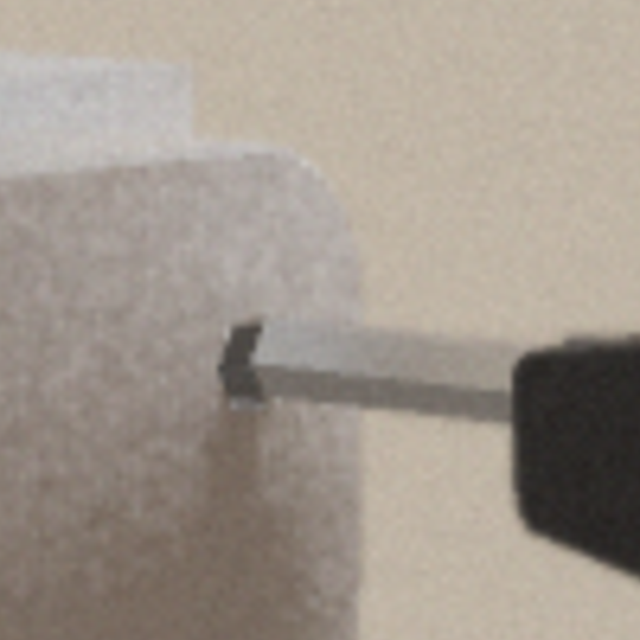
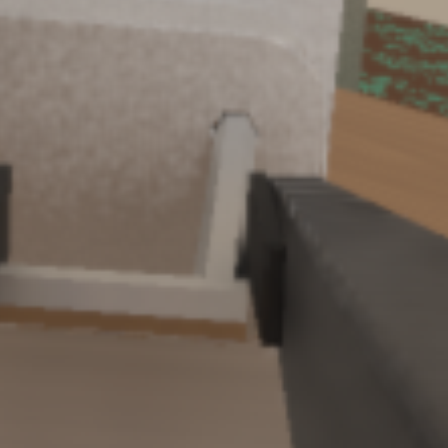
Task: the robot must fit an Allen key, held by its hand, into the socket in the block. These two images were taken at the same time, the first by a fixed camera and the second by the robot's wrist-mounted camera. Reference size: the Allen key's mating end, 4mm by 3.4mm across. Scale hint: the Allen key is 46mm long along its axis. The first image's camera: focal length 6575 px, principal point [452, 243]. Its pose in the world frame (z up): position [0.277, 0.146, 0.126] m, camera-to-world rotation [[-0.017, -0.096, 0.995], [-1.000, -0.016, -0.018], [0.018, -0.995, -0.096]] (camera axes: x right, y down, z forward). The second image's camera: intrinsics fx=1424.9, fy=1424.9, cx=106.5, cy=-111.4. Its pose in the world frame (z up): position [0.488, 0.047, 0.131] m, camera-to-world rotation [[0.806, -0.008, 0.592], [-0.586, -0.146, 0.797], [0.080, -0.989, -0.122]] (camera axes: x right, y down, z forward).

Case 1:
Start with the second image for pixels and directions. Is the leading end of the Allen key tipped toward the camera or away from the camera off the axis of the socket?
away

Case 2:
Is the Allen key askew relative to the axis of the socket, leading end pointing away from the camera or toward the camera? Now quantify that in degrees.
2° away

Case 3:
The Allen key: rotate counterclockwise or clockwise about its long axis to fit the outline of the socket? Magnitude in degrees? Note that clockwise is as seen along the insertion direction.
3° clockwise

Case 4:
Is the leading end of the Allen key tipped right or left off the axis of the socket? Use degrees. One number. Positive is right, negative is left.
+6

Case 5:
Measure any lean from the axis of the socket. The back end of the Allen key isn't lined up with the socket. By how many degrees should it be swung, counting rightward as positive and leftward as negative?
+6°
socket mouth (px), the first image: [251, 365]
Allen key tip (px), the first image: [276, 356]
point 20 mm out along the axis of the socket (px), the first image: [605, 401]
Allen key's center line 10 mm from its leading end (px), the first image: [436, 374]
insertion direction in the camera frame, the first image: [-0.81, -0.07, 0.58]
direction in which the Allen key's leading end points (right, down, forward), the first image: [-0.75, -0.07, 0.66]
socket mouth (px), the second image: [234, 132]
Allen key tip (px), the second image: [235, 131]
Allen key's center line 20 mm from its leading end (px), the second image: [229, 196]
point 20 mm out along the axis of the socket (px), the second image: [252, 199]
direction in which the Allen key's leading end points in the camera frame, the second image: [0.12, -0.11, 0.99]
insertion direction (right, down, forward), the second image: [0.01, -0.12, 0.99]
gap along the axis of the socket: 1 mm
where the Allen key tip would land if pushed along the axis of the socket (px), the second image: [234, 127]
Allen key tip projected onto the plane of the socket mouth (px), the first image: [251, 354]

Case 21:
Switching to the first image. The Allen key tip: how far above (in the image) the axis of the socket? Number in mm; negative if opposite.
+1
